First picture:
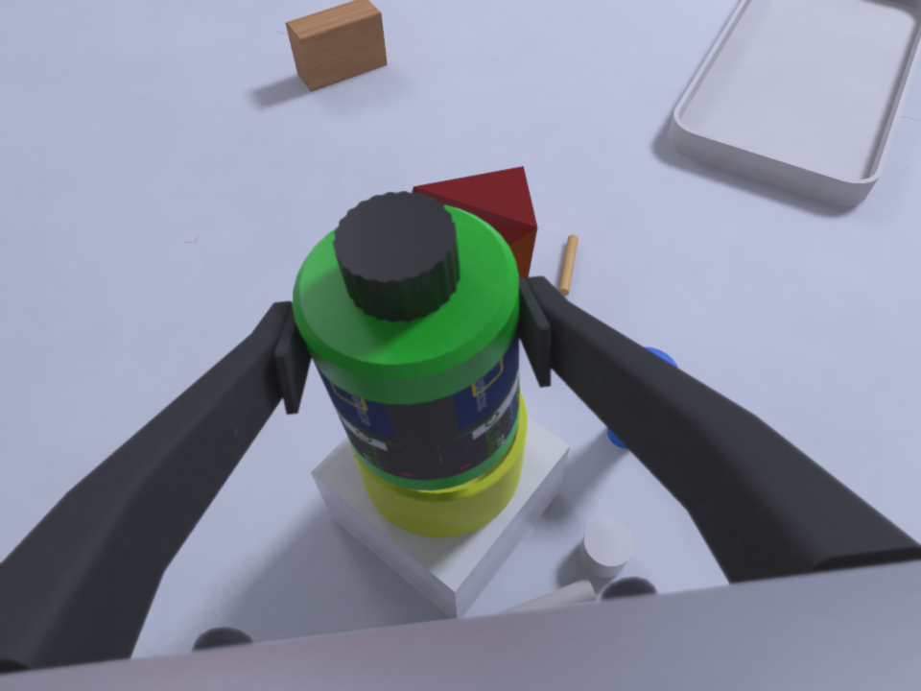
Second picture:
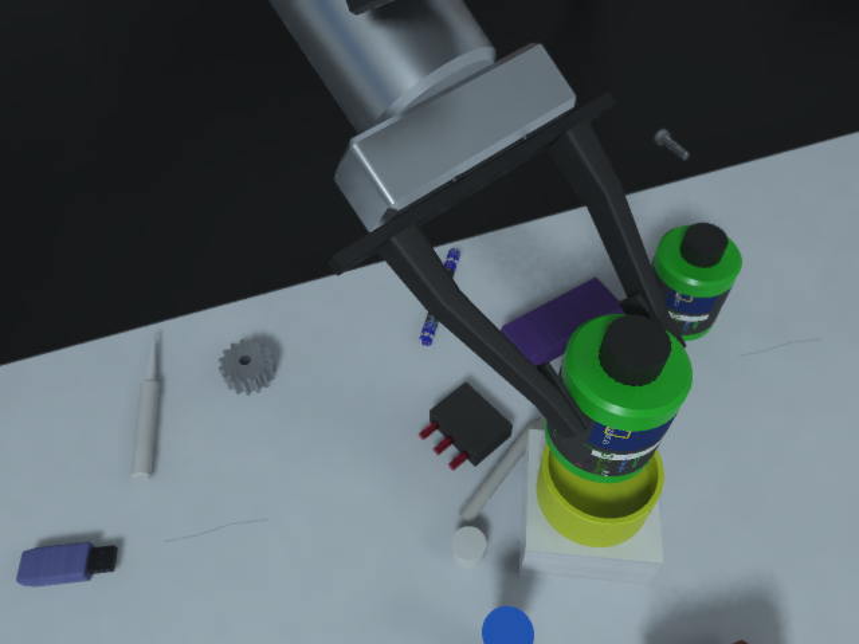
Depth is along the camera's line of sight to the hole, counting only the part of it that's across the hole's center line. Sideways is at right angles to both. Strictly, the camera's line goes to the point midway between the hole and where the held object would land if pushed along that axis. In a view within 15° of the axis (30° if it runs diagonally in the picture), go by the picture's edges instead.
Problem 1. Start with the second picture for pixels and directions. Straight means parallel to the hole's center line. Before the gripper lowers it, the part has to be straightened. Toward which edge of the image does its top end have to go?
Left
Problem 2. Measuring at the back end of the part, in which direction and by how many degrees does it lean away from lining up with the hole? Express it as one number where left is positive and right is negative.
-2°
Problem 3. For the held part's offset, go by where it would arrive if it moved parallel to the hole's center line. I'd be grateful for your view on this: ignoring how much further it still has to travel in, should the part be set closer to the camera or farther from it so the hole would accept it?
closer
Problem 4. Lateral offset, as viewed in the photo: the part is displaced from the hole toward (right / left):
Left
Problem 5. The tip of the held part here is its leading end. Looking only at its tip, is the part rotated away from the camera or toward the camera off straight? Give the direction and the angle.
Toward the camera, 3°
